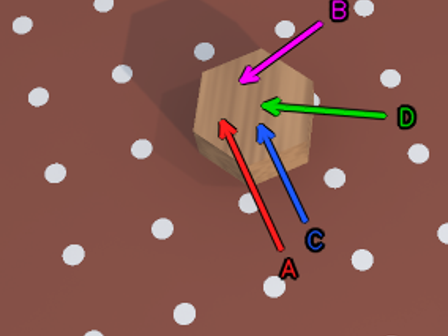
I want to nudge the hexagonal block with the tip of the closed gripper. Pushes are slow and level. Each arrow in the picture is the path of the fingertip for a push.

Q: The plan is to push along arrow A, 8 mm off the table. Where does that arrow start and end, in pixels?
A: From (280, 248) to (222, 122)

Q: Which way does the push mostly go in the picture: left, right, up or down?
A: up

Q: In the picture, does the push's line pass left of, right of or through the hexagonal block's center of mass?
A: Left of it

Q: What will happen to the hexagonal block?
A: It slides, and turns clockwise by about 25° (seen from above).
